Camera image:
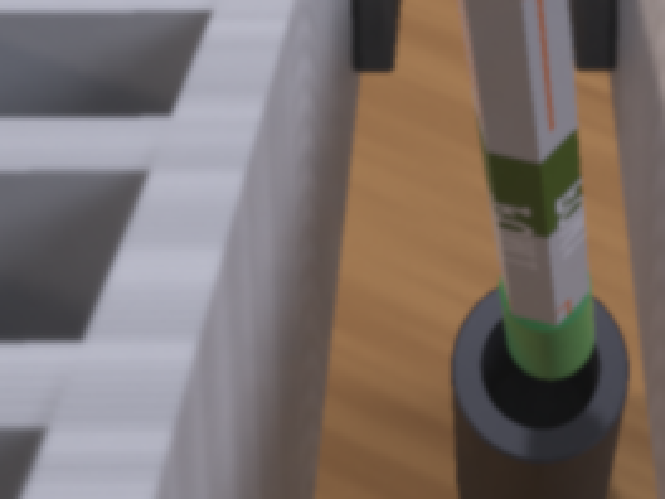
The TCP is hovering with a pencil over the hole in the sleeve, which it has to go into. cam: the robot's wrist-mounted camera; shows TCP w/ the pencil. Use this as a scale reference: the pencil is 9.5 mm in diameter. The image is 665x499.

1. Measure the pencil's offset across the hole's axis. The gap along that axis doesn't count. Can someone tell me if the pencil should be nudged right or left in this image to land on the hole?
It should be nudged left.
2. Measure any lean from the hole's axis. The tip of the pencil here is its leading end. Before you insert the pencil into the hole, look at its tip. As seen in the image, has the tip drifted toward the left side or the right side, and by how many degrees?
The right side, 5 degrees
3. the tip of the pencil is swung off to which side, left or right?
right
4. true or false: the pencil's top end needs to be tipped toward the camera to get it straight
true
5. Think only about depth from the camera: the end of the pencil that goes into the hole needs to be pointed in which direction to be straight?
Away from the camera
